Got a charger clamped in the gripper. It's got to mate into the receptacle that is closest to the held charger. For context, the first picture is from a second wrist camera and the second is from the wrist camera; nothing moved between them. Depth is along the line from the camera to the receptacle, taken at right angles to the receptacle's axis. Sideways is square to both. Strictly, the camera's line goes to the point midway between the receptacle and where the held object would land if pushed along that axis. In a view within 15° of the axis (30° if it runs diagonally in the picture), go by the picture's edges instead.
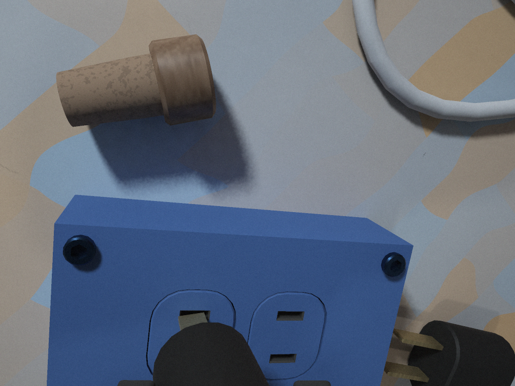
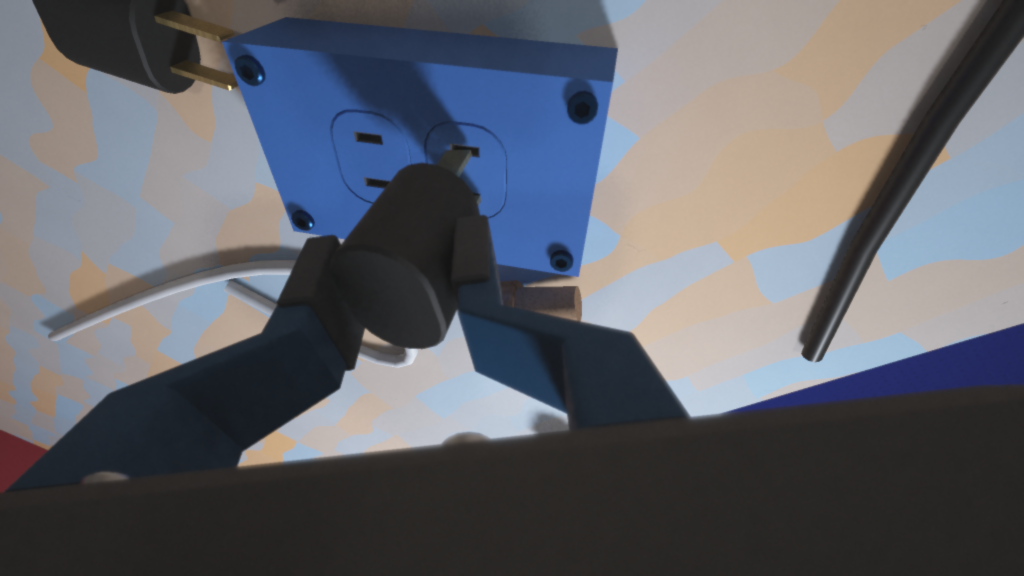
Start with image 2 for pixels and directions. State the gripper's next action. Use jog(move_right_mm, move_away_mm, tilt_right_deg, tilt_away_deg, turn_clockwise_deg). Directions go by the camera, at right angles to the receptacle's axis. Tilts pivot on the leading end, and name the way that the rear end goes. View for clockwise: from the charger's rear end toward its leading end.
jog(0.1, 0.0, 0, -4, 9)
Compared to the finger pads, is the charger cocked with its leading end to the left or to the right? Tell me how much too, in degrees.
right, 17°
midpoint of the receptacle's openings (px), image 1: [191, 338]
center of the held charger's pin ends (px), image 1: [192, 340]
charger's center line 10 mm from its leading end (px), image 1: [198, 362]
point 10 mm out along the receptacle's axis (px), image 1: [196, 363]
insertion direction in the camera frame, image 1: [-0.25, -0.24, 0.94]
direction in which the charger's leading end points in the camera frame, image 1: [-0.29, -0.17, 0.94]
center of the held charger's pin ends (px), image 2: [465, 175]
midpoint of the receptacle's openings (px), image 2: [465, 174]
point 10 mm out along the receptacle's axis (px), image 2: [454, 194]
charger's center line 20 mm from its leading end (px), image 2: [436, 223]
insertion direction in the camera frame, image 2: [0.21, -0.67, 0.71]
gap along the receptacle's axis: 0.7 mm
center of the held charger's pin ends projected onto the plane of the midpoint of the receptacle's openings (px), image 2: [465, 174]
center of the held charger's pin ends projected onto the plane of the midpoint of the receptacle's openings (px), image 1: [192, 338]
